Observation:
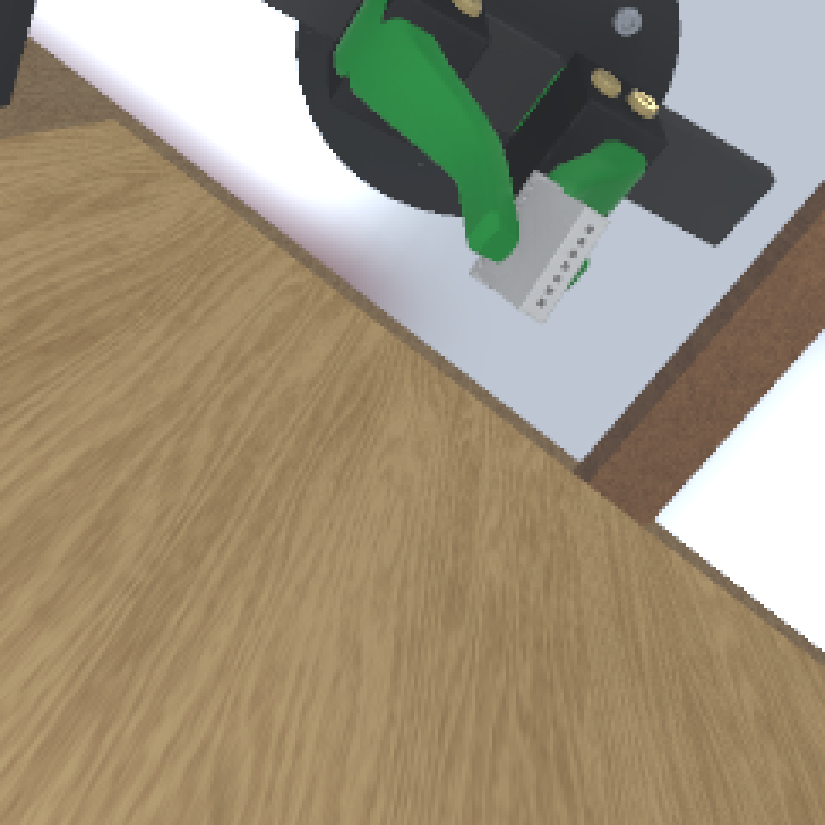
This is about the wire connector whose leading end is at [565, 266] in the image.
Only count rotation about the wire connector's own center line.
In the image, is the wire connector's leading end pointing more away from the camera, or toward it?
Toward

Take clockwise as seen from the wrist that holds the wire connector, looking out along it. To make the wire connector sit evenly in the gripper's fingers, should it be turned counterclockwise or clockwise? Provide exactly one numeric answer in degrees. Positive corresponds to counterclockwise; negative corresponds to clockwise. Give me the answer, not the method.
-5
